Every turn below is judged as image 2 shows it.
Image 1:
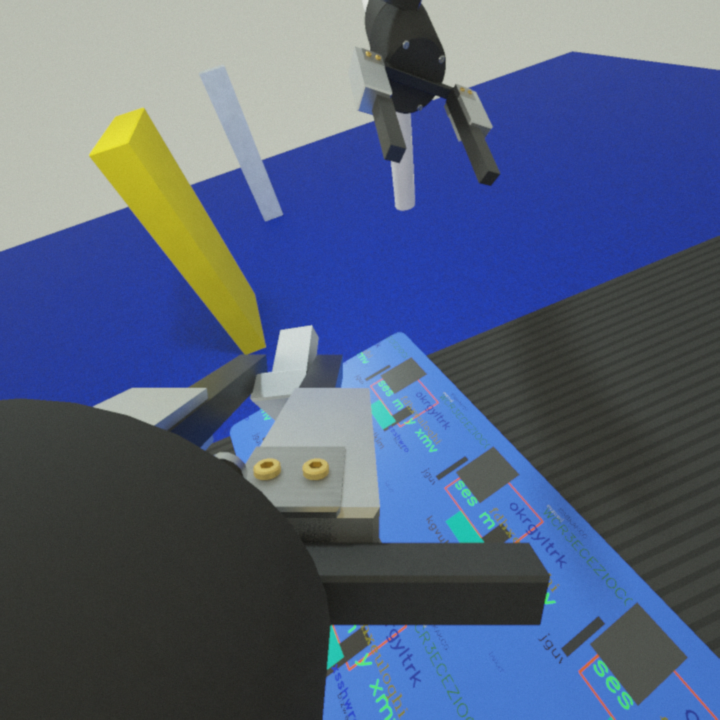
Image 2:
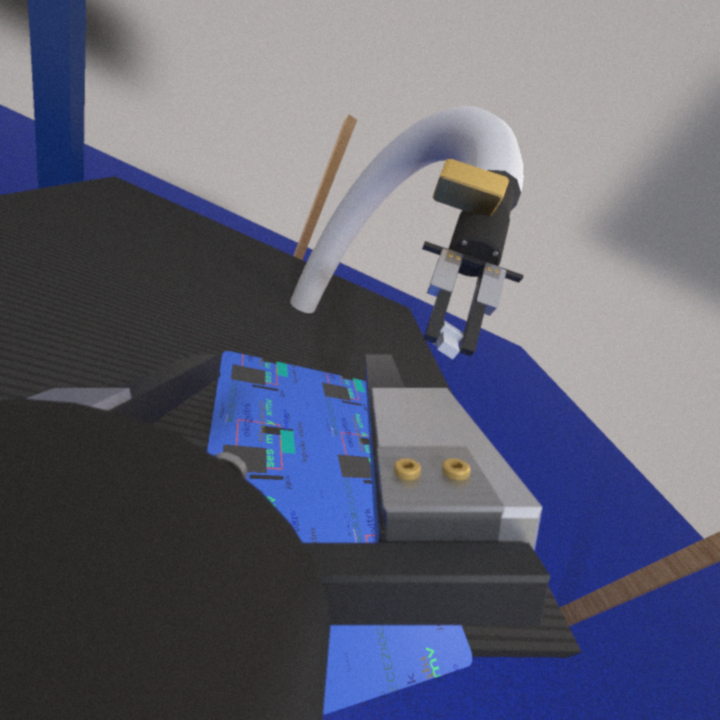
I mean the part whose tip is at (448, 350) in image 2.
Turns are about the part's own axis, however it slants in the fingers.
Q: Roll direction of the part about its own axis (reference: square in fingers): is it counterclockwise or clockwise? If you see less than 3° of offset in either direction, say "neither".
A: clockwise

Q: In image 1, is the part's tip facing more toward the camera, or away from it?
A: away

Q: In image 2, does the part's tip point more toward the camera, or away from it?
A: toward
